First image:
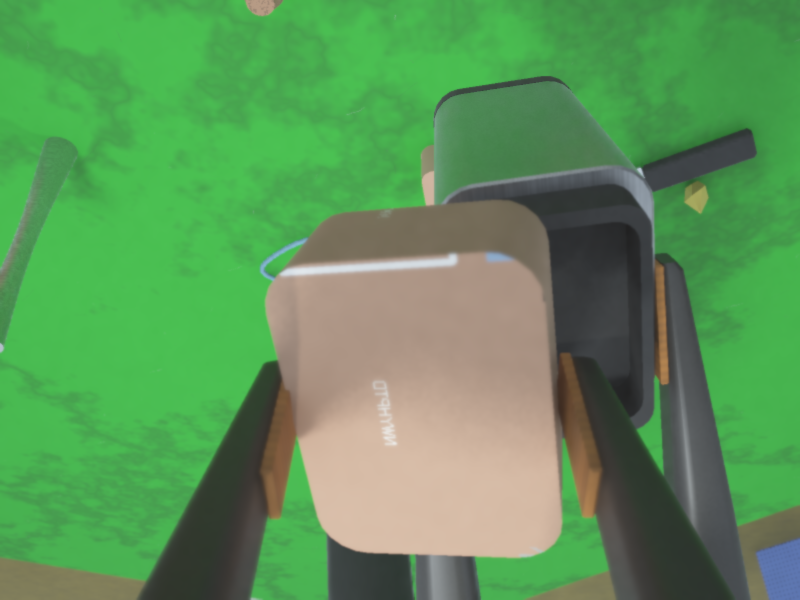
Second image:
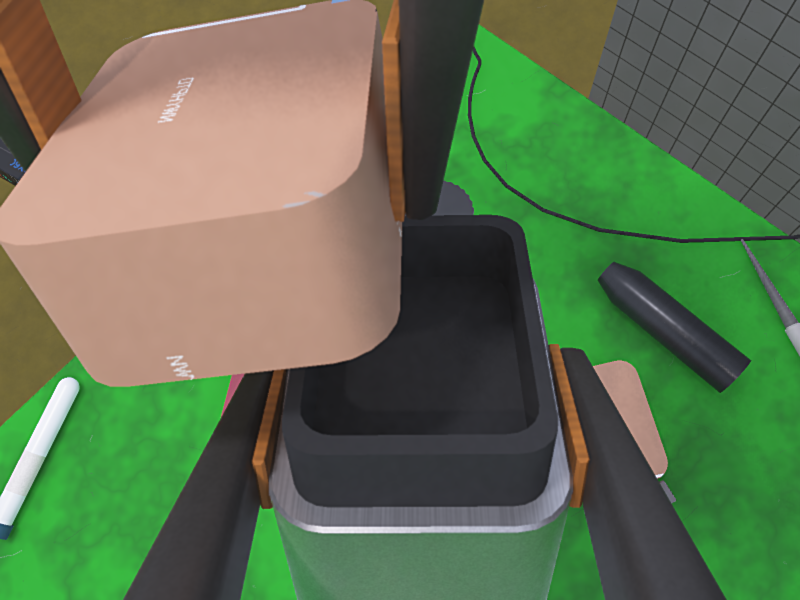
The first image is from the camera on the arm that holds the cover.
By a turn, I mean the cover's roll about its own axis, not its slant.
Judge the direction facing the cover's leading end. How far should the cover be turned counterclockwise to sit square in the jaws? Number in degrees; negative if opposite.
7
